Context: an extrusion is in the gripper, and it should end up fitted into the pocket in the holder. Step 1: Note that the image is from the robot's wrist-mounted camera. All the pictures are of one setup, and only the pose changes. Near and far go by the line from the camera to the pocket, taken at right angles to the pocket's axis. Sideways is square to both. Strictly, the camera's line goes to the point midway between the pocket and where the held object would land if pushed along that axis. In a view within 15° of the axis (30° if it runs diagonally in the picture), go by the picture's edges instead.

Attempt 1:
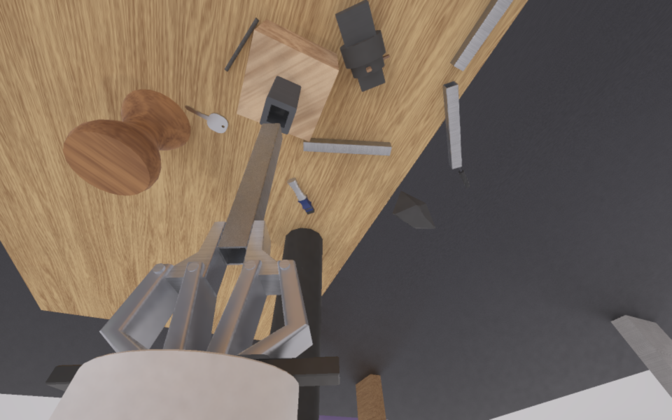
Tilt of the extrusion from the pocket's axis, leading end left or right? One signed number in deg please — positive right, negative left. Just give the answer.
-0.7
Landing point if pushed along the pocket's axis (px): (276, 120)
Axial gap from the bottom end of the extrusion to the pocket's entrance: 22.8 mm

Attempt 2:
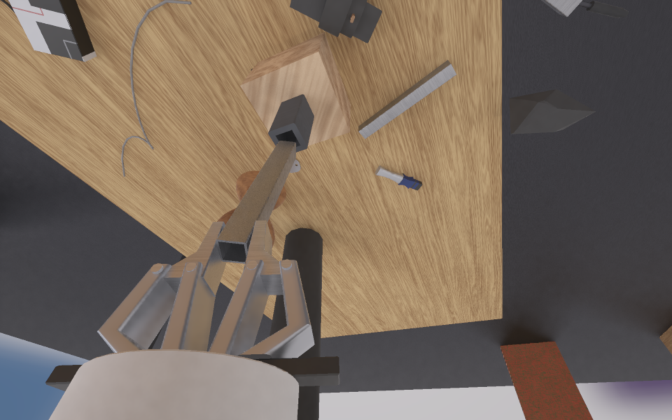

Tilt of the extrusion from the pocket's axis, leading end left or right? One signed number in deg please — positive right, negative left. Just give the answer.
4.7
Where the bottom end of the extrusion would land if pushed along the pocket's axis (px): (289, 143)
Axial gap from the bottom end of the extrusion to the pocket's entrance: 10.5 mm

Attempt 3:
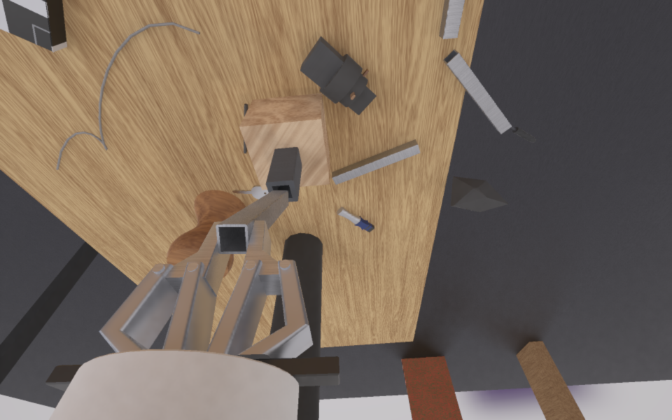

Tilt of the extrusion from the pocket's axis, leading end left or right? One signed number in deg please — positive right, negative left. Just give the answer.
8.4
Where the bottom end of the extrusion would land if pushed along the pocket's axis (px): (281, 190)
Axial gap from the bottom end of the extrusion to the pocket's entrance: 11.3 mm

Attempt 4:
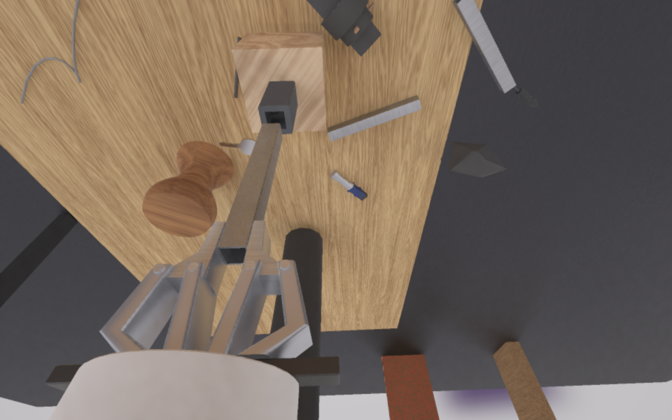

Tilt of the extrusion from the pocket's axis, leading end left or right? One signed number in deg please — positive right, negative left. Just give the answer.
0.0
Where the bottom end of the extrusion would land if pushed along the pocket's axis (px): (275, 120)
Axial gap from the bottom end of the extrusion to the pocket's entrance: 20.7 mm
